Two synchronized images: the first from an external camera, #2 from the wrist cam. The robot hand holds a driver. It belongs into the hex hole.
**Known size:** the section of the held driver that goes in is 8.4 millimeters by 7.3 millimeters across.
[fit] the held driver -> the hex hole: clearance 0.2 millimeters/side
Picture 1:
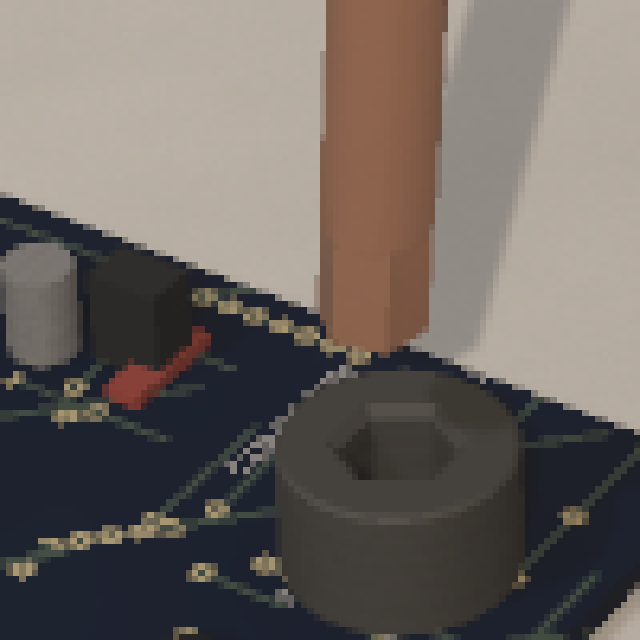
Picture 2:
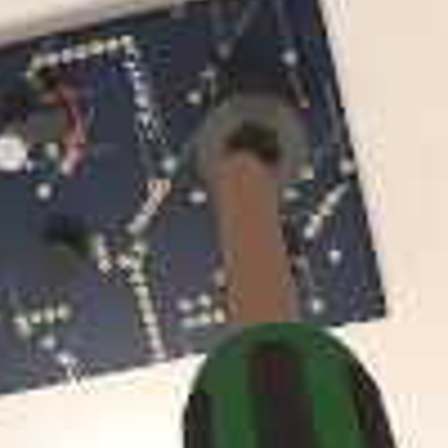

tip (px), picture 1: (372, 323)
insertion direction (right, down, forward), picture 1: [0.02, 0.78, 0.63]
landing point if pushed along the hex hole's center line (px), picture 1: (376, 440)
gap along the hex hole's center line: 10.7 mm
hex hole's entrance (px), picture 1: (397, 441)
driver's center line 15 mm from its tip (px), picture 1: (379, 160)
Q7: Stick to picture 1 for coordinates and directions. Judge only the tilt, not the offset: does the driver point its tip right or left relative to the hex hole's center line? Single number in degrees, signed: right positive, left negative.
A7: -4
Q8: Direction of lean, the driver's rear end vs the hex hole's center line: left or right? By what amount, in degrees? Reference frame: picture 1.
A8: 4° right
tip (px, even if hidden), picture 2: (241, 175)
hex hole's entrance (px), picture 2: (251, 148)
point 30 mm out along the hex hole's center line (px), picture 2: (244, 210)
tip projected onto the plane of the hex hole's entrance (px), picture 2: (244, 154)
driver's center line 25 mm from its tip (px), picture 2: (250, 227)
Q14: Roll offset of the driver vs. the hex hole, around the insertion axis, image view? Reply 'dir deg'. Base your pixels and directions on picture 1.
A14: cw 12
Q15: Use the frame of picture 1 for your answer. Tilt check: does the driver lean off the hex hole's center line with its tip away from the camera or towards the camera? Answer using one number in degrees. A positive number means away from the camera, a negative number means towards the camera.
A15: 3
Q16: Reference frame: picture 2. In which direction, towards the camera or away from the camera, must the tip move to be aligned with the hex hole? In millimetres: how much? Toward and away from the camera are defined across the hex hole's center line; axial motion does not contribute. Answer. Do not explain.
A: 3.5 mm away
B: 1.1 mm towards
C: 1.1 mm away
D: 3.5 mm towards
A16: B
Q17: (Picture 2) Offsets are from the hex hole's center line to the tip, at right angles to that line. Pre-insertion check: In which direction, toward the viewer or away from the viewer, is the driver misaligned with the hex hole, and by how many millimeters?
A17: Away from the viewer, 1.1 mm
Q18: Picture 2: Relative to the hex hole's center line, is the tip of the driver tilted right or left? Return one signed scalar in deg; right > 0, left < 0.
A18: -5
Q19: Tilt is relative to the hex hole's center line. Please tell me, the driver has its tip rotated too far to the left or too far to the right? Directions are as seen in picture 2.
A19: Too far to the left.
